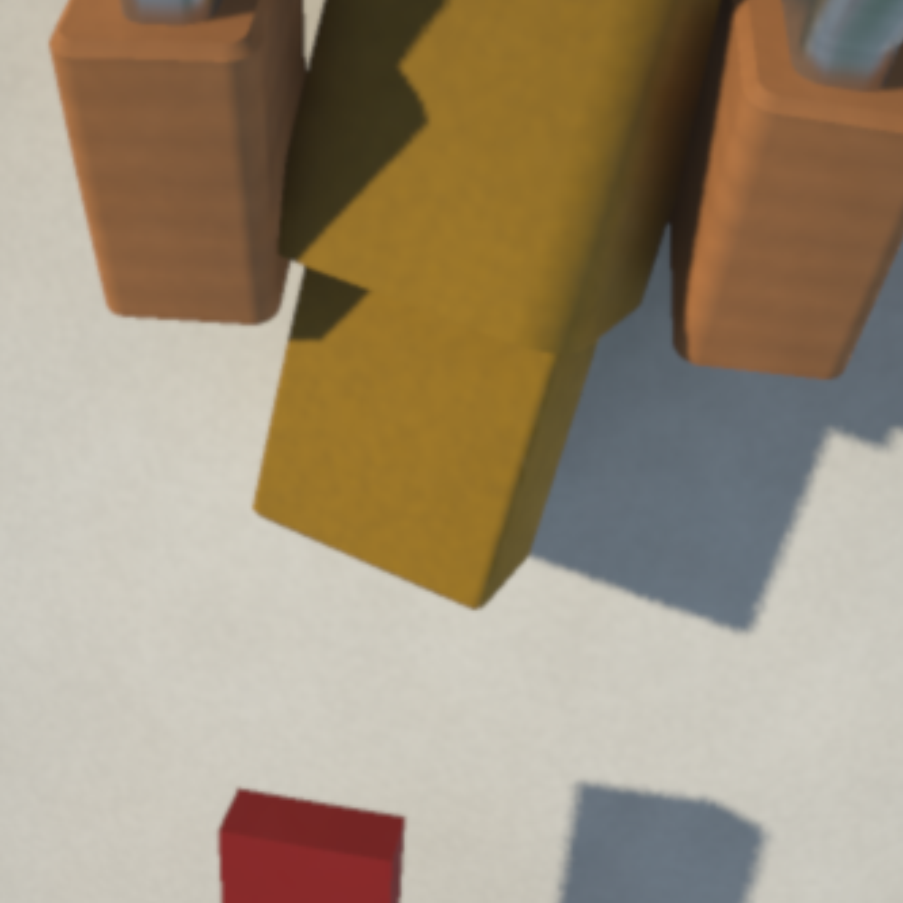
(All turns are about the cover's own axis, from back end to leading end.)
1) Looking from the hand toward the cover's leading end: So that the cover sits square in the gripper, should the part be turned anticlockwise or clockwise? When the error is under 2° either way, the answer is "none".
Anticlockwise
